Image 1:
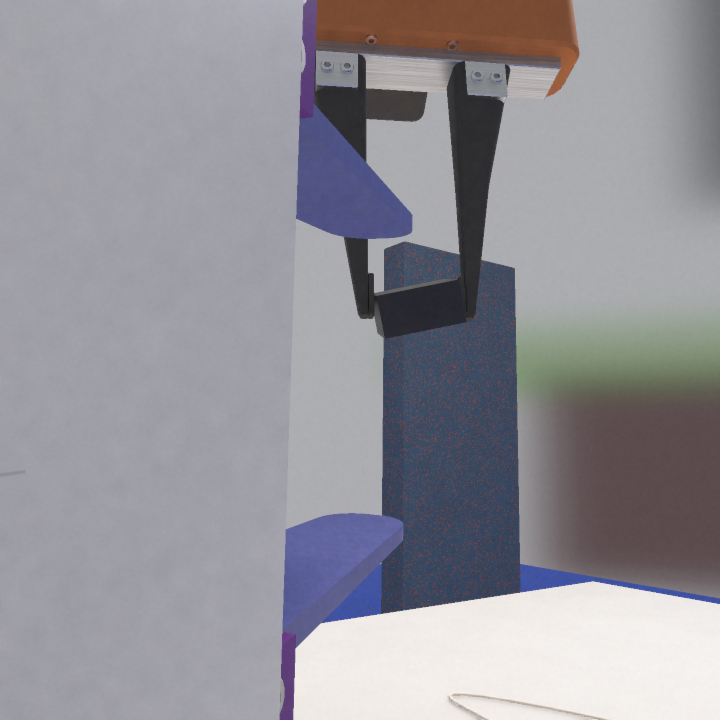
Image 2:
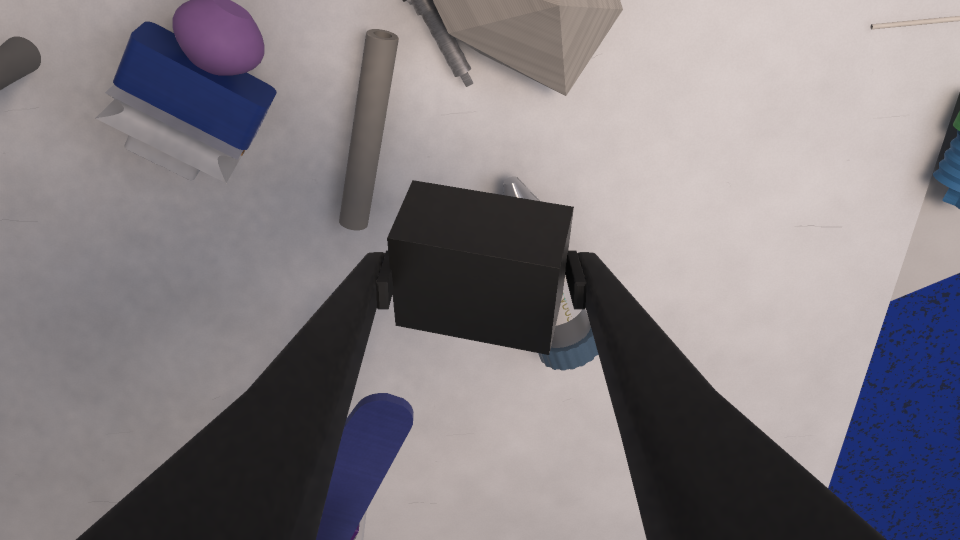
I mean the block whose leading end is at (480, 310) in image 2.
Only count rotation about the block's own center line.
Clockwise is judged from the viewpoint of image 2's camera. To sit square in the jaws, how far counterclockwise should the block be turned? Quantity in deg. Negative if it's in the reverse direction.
13
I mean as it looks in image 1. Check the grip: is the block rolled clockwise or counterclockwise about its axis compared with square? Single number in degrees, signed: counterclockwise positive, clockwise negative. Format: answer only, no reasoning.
13
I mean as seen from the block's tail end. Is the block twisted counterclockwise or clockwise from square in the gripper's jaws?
Clockwise
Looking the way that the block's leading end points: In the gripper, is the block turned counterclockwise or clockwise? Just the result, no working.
Clockwise
